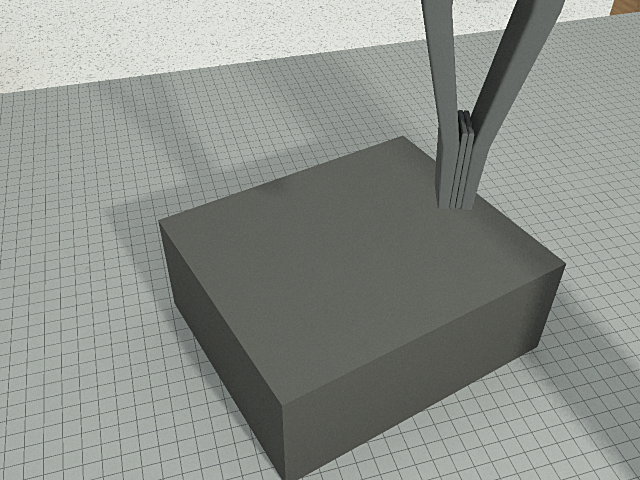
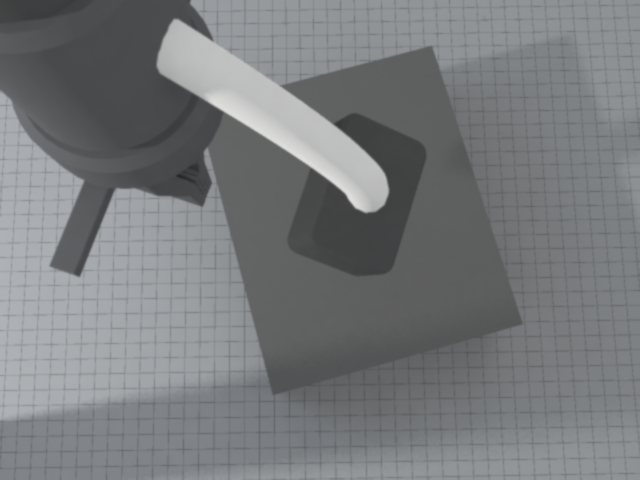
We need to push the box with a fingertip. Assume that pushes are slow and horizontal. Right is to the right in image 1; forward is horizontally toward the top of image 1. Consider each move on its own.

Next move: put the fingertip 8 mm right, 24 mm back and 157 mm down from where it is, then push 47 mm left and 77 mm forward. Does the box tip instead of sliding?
No

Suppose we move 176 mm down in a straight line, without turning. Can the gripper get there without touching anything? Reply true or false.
false

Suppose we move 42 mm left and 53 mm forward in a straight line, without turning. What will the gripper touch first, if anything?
Nothing

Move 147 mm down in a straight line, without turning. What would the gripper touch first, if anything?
The box

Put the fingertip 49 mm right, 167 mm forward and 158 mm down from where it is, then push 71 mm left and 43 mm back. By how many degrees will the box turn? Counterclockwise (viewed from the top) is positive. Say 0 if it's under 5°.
17

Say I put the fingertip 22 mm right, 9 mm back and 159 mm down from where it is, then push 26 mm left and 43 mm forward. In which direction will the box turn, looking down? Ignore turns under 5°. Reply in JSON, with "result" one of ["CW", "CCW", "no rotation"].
{"result": "no rotation"}

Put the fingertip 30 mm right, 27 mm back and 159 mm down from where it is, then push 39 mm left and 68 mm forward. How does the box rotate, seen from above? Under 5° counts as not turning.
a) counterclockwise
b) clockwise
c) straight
c

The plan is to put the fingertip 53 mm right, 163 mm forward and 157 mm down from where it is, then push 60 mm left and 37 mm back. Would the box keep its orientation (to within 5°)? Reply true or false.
false

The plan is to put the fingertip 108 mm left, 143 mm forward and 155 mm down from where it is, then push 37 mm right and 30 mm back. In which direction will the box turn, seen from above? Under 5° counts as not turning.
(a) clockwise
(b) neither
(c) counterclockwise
b

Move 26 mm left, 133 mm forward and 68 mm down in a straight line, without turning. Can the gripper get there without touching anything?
Yes
